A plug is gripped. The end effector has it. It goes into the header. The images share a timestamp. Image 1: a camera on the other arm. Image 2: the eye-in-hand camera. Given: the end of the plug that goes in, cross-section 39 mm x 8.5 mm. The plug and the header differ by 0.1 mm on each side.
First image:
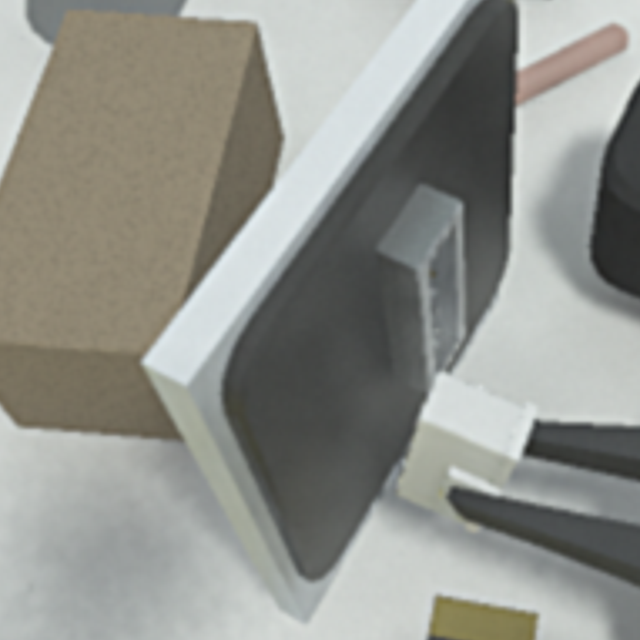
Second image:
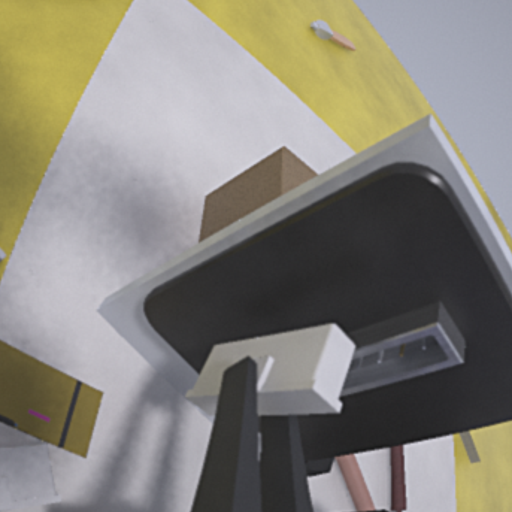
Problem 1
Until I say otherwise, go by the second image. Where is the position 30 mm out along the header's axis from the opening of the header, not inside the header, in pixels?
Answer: [338, 478]
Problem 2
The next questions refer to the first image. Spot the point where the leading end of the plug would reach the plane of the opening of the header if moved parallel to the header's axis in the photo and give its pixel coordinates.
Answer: [396, 426]
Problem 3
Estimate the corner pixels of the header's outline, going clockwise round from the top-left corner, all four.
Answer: [456, 222], [459, 340], [436, 379], [427, 266]
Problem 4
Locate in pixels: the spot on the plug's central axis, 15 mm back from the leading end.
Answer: [499, 473]
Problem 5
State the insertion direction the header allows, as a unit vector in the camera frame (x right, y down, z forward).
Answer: [-0.88, -0.38, 0.27]
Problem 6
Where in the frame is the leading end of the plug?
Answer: [415, 436]
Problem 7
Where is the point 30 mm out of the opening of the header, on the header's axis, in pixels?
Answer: [613, 385]
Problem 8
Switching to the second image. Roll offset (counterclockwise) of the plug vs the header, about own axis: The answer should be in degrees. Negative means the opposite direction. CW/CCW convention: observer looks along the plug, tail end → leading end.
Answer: -1
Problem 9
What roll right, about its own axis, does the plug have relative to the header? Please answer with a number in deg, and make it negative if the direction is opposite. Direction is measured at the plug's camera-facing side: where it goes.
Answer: 1
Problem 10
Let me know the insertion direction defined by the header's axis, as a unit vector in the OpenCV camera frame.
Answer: [0.35, -0.61, 0.71]
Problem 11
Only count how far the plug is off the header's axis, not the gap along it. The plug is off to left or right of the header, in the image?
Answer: Left
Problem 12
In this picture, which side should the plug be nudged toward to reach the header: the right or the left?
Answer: It should be nudged toward the right.
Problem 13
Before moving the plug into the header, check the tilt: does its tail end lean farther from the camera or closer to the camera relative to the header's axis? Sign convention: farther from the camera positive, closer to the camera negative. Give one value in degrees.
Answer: 11
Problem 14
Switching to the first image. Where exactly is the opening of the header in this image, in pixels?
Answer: [445, 306]
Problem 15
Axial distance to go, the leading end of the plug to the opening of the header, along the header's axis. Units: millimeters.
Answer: 3.6 mm
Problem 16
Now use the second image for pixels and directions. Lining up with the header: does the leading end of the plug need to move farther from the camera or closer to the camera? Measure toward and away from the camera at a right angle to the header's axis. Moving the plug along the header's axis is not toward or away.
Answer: Farther
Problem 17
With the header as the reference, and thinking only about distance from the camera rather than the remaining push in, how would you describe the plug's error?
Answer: Closer to the camera than the target
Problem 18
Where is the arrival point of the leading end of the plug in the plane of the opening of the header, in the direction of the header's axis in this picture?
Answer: [283, 335]
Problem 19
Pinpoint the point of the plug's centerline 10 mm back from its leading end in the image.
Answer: [263, 382]
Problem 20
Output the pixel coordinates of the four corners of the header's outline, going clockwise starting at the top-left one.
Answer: [293, 376], [433, 334], [450, 359], [312, 397]
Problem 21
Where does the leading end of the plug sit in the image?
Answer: [278, 345]
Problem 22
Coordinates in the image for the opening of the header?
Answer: [367, 369]
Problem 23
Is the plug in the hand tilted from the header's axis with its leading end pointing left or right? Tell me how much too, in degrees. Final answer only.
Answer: Right, 2°
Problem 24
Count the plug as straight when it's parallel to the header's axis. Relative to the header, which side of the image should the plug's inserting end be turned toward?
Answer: Left
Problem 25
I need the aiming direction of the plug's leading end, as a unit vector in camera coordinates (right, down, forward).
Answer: [0.38, -0.74, 0.56]
